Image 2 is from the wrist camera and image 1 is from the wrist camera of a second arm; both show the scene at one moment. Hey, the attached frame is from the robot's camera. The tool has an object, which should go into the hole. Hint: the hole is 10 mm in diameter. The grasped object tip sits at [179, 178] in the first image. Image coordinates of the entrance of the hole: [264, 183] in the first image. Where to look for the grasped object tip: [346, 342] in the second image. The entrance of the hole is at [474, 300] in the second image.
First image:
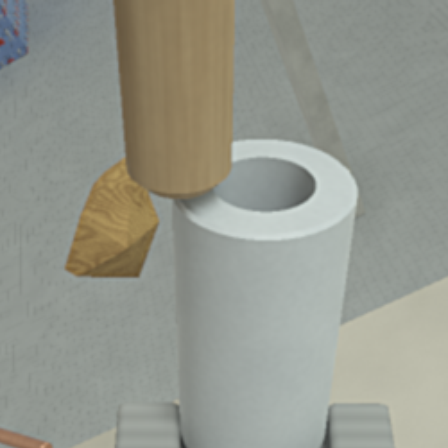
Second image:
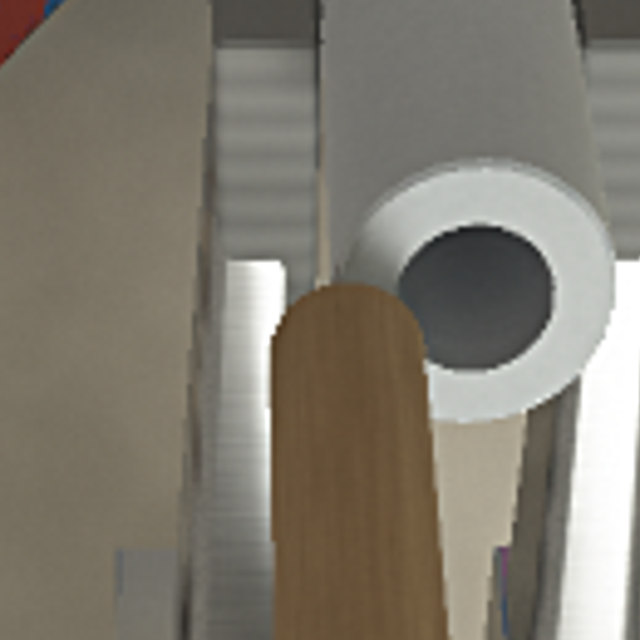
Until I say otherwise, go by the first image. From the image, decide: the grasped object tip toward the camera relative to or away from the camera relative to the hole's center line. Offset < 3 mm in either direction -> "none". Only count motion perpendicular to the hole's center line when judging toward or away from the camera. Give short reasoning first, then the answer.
The first image: tip at [179, 178], hole at [264, 183]
The second image: tip at [346, 342], hole at [474, 300]
Let g be the gap along the axis, d the offset away from the first image's camera, and s the offset to the right in the first image
s ≈ -8.0 mm
In the first image it looks 0.2 mm out along the axis: 0.87 g + 0.49 d + 0.03 s = 0.2
In the second image it looks 1.3 mm out along the axis: 0.53 g - 0.83 d + 0.15 s = 1.3
Solving: g = 1.6 mm, d = -2.0 mm
=> none

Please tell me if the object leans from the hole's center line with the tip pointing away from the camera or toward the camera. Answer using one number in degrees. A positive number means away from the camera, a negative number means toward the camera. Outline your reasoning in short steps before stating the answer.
If it were straight, the object would be seen about 61° from end-on
It's seen about 61° from end-on
Its tail end leans 61 - 61 = 0°
=> 0
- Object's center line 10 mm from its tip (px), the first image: [176, 68]
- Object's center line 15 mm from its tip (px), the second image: [353, 489]
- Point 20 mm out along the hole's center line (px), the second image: [496, 498]
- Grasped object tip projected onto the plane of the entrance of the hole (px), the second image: [345, 327]
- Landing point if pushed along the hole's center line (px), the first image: [179, 194]
